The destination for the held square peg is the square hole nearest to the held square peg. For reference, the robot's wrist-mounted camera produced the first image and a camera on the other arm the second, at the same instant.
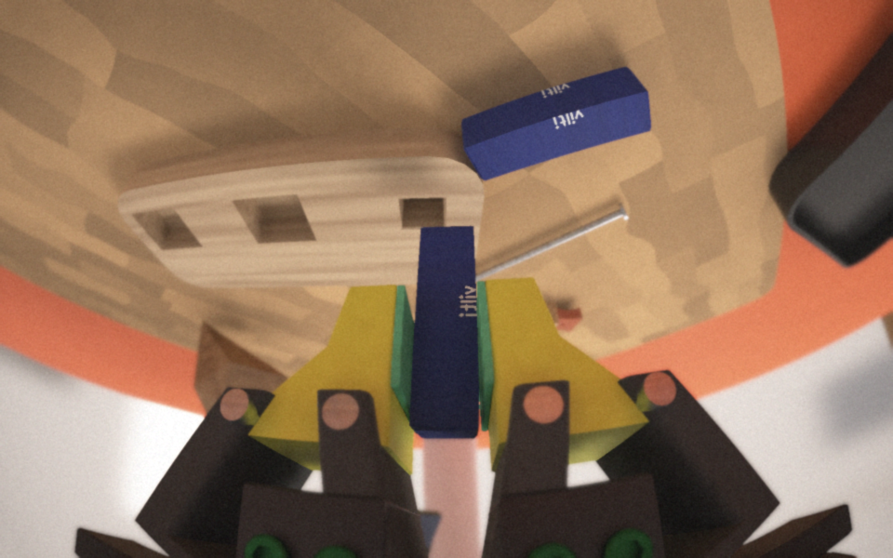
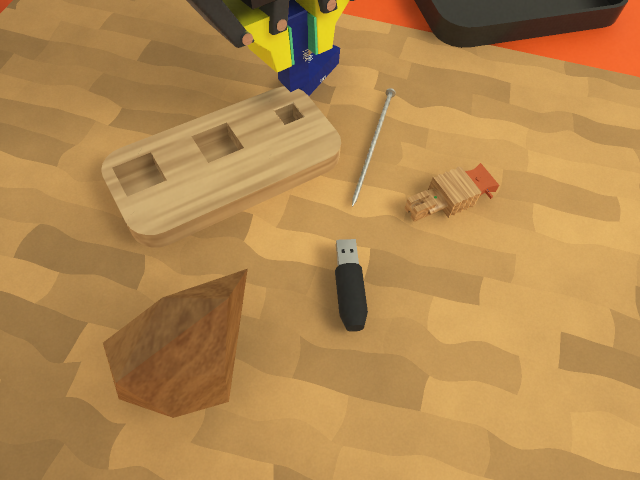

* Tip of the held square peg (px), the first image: [448, 240]
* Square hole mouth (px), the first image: [422, 214]
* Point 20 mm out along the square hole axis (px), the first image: [421, 288]
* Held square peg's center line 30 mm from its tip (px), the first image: [446, 385]
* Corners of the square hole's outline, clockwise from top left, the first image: [398, 199], [444, 198], [444, 227], [402, 228]
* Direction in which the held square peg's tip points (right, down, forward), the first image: [0.01, -0.84, 0.54]
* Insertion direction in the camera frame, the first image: [-0.03, -0.86, 0.51]
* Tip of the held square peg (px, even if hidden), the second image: [293, 82]
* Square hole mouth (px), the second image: [288, 113]
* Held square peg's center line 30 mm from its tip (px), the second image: [290, 26]
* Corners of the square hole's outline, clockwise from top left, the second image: [273, 110], [292, 102], [303, 116], [284, 124]
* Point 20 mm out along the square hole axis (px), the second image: [288, 80]
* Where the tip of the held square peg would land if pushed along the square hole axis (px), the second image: [293, 101]
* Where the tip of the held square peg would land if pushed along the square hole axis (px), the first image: [446, 197]
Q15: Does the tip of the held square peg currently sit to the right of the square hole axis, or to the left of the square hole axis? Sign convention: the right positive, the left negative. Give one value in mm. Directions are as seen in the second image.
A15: 2.2
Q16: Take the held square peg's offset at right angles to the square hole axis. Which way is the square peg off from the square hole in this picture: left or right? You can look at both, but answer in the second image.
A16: right
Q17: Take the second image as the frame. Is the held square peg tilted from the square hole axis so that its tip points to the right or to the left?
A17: Right
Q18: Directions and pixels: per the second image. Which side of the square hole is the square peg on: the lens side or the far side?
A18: the far side
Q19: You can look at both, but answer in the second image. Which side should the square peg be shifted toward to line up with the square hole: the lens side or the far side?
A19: the lens side
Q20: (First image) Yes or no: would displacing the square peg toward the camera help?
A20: No
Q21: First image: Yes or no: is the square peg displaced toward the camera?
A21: Yes
